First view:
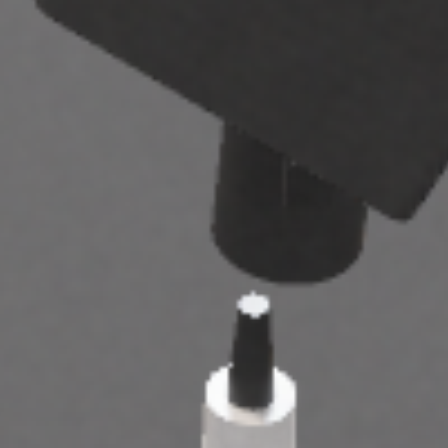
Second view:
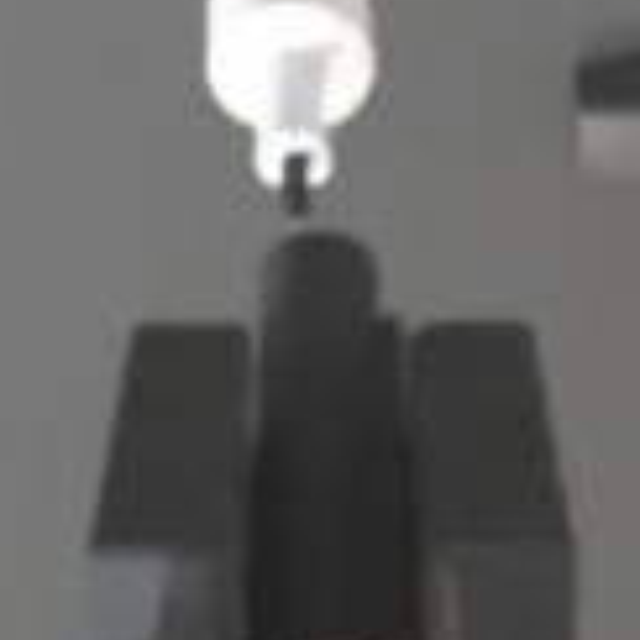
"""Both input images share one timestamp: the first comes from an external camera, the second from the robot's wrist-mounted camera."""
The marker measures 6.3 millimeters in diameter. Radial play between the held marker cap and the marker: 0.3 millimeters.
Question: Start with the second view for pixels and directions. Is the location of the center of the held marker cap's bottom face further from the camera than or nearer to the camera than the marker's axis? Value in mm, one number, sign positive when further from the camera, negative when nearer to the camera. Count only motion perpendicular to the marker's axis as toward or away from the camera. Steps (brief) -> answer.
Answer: The second view: leading end at [319, 273], marker at [296, 225]
The first view: leading end at [286, 237], marker at [254, 304]
Let g be the gap along the axis, d the offset away from the second view's camera, and s the offset to the right in the second view
s ≈ 1.7 mm
In the second view it looks 3.7 mm out along the axis: 0.69 g + 0.73 d = 3.7
In the first view it looks 1.8 mm across the axis (right is positive): -0.96 d - 0.27 s = 1.8
Solving: g = 7.9 mm, d = -2.4 mm
Answer: -2.4
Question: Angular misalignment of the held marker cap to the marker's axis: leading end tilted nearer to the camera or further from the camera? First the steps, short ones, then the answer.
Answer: If it were straight, the held marker cap would be seen about 45° from end-on
It's seen about 42° from end-on
Its rear end leans 45 - 42 = 3° nearer to the camera, so its leading end points further from the camera
Answer: Further
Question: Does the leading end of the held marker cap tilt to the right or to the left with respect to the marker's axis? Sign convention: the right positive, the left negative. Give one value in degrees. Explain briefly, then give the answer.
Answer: Leading end at [319, 273]
30 mm back along its center line: [317, 578]
If it were straight, that would be at [330, 593]
The difference has a component of 12.3 px to the left
At about 15.02 px/mm, that's 12.3 / 15.02 = 0.8 mm
Its rear end leans asin(0.8 / 30) = 2° that way, so its leading end points to the right
Answer: 2
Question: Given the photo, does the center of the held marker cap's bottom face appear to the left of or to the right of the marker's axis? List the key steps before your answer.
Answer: Leading end at [319, 273], marker at [296, 225]
Gap along the axis ≈ 7.8 mm
Pushed straight on, it lands at [316, 203]
Its miss has a component of 20.7 px to the right
Scale that way ≈ 12.51 px/mm
Offset = 20.7 / 12.51 = 1.7 mm
Answer: Right
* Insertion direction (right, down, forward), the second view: [-0.05, -0.56, 0.83]
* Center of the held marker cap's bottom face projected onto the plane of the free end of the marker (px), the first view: [282, 330]
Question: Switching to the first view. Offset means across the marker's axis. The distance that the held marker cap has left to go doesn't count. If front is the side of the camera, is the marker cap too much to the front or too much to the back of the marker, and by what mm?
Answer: Too much to the front, 2.2 mm.
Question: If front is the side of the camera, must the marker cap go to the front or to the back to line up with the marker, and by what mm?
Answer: To the back, 2.2 mm.
